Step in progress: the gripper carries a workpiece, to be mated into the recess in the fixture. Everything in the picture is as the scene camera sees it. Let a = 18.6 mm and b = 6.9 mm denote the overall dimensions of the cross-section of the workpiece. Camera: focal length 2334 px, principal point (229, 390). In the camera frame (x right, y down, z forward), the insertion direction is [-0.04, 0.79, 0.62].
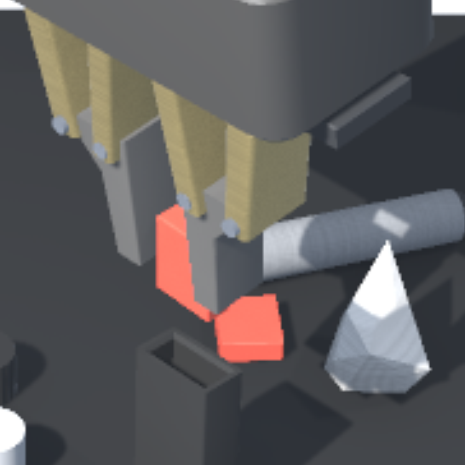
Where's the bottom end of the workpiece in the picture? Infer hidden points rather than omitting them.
(192, 299)

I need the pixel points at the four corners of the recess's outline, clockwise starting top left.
(149, 348), (173, 334), (229, 370), (204, 384)

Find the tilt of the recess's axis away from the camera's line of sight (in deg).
52.6

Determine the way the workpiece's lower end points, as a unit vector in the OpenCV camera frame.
[-0.01, 0.72, 0.70]

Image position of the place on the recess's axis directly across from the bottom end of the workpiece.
(191, 296)

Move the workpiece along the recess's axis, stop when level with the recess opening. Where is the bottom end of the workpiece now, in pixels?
(190, 362)

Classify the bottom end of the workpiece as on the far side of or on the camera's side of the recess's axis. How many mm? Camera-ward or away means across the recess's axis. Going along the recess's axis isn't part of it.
1.4 mm to the camera's side

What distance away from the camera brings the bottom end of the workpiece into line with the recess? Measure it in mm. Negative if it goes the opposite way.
1.4

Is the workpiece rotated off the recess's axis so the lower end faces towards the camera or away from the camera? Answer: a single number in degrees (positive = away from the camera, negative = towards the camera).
6.0
